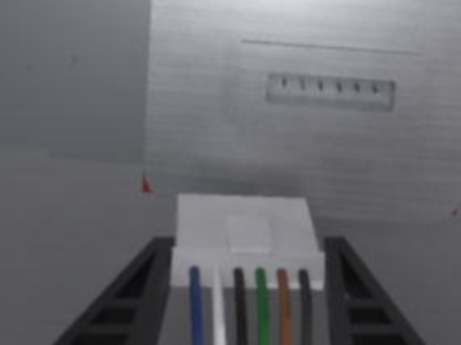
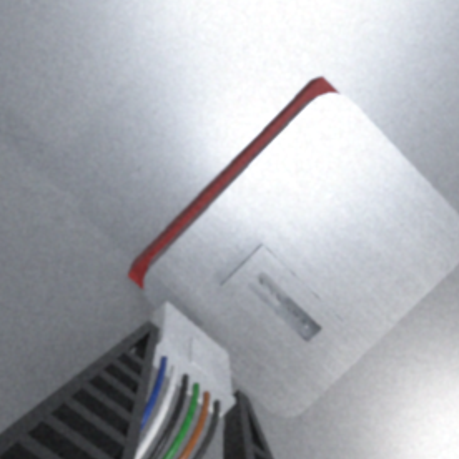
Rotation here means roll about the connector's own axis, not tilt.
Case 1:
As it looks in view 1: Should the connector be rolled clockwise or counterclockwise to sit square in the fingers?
Counterclockwise

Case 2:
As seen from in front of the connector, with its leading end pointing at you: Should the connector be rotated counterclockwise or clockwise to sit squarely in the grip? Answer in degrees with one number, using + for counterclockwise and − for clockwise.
-6

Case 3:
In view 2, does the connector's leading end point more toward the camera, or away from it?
Away

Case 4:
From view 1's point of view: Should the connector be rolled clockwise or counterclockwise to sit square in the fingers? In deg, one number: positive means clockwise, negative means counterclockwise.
-6

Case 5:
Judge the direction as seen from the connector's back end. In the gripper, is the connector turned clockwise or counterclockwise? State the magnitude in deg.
6 degrees clockwise
